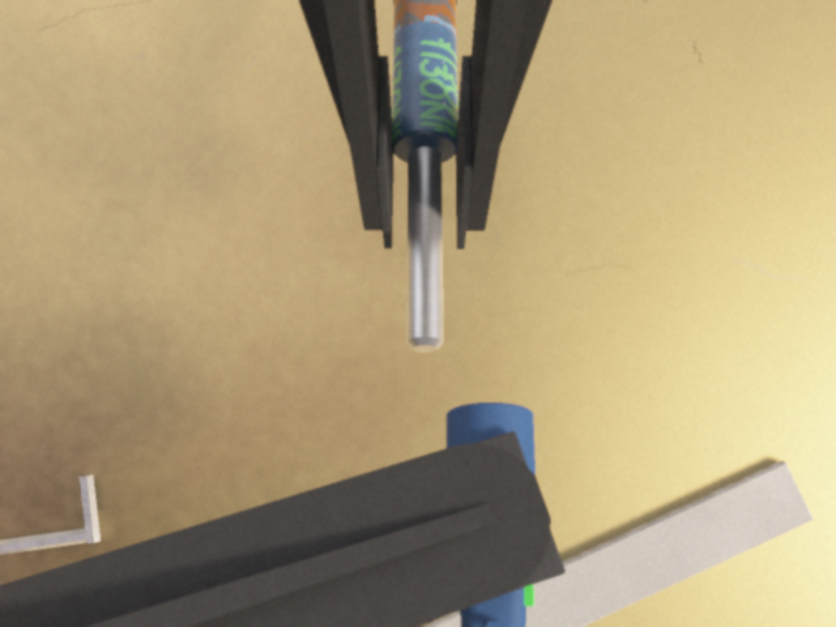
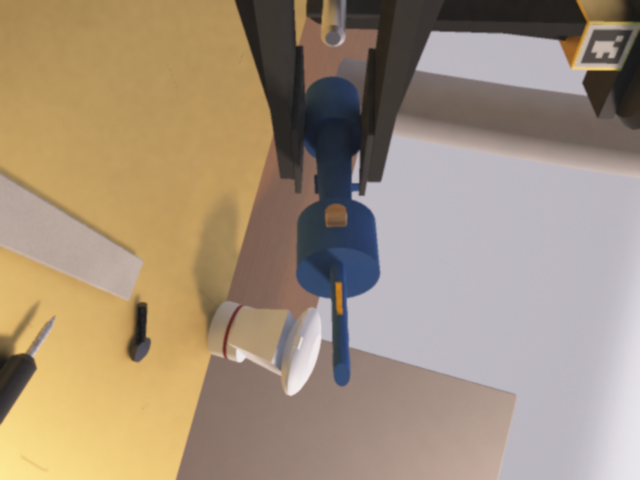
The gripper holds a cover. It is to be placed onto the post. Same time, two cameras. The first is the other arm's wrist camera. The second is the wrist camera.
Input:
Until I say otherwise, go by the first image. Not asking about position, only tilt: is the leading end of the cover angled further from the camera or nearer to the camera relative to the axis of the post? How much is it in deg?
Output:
3° further
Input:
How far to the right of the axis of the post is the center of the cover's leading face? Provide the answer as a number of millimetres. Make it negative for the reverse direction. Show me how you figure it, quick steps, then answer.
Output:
Leading end at (489, 413), post at (424, 348)
Gap along the axis ≈ 11.7 mm
Pushed straight on, it lands at (487, 348)
Its miss has a component of 63.0 px to the right
Scale that way ≈ 5.66 px/mm
Offset = 63.0 / 5.66 = 11.1 mm
Final answer: 11.1
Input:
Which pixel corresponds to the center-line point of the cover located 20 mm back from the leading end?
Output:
(491, 533)
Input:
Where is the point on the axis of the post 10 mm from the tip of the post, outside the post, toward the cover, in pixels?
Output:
(424, 404)
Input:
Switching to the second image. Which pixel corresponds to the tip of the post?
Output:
(333, 38)
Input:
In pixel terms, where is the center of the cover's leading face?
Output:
(331, 99)
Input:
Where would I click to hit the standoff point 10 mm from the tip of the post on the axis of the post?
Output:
(332, 60)
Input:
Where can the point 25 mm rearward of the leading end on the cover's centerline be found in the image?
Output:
(334, 161)
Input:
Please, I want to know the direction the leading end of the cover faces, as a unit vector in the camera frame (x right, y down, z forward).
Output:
[-0.01, -0.76, 0.65]
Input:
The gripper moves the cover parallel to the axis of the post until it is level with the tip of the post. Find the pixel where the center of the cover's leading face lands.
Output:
(332, 73)
